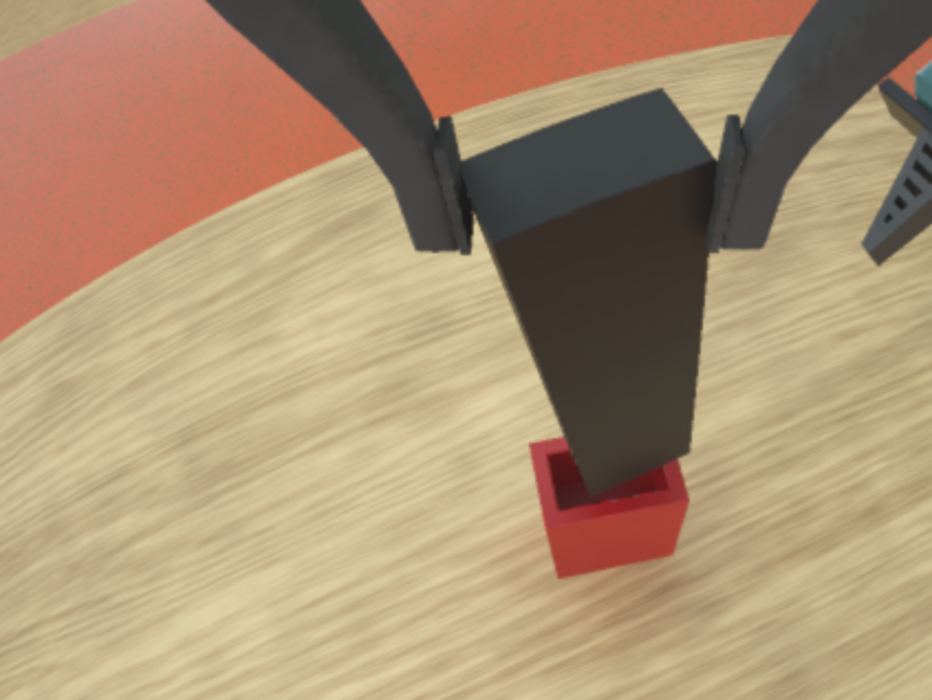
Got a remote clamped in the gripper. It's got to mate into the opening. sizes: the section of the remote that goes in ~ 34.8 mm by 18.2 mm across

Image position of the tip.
[629, 451]

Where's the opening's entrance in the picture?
[607, 470]

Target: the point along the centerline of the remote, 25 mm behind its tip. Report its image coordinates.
[624, 423]

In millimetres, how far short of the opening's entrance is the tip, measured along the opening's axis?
10 mm

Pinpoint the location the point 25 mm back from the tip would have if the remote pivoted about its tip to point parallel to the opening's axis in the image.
[631, 414]

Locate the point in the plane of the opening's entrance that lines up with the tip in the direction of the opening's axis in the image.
[628, 463]

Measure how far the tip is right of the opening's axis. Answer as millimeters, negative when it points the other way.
7

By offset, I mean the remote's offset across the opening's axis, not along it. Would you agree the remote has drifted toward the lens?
No

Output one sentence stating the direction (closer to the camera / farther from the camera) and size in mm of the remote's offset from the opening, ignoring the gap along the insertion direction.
The remote is 3 mm farther from the camera.

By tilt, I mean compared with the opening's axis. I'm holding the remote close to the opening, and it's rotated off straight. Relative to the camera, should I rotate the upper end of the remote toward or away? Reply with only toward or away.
away

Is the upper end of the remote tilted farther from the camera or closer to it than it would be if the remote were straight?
closer

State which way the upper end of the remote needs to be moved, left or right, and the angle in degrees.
Right, 4 degrees

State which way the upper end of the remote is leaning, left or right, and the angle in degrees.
Left, 4 degrees

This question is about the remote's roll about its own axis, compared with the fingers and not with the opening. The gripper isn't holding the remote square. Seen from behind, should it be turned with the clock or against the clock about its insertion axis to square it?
It should be turned with the clock.

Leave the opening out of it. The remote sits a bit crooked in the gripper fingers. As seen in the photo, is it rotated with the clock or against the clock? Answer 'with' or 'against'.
against

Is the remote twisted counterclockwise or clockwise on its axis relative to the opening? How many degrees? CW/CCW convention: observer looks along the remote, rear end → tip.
11° counterclockwise

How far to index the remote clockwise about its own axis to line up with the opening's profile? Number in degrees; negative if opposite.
11
